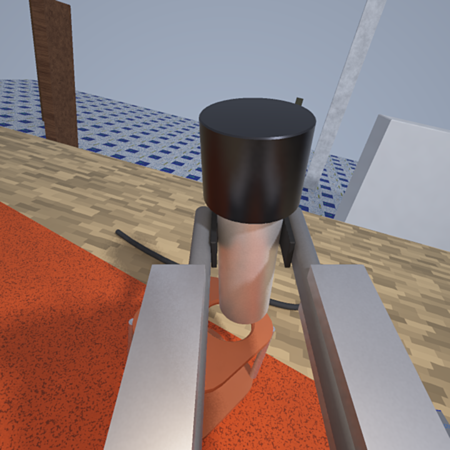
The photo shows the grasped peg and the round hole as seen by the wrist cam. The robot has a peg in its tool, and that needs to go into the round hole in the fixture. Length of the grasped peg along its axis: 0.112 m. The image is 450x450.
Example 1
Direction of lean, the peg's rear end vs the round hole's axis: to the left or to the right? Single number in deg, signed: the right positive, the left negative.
-8
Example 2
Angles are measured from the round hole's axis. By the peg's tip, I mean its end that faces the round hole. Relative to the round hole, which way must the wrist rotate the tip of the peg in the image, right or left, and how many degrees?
Left, 8 degrees
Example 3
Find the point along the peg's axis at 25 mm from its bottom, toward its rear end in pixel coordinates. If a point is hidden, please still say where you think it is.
[245, 274]
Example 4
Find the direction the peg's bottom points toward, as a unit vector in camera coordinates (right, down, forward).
[0.00, 0.77, 0.64]
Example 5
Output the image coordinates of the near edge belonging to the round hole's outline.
[221, 338]
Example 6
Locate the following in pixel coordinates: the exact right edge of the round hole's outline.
[252, 326]
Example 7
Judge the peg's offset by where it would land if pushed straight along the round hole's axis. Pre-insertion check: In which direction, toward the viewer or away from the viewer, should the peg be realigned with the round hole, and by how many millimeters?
Toward the viewer, 5 mm
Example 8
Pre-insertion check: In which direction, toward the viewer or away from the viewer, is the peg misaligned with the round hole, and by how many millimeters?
Away from the viewer, 5 mm
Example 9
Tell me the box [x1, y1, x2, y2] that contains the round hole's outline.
[203, 300, 252, 339]
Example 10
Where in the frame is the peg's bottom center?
[243, 302]
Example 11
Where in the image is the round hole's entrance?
[228, 318]
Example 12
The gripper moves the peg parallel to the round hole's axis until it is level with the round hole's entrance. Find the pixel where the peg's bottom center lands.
[239, 315]
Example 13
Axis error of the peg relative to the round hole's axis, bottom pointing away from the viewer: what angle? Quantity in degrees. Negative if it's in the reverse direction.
13
